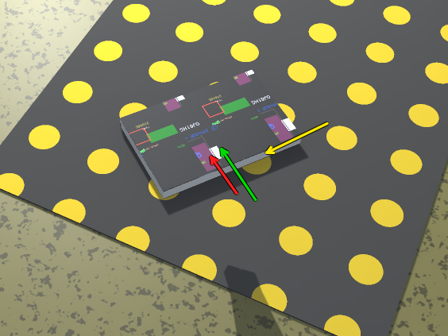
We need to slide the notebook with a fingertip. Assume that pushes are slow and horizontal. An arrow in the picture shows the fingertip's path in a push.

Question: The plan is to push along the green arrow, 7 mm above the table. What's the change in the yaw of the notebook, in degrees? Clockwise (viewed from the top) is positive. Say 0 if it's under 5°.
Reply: 0
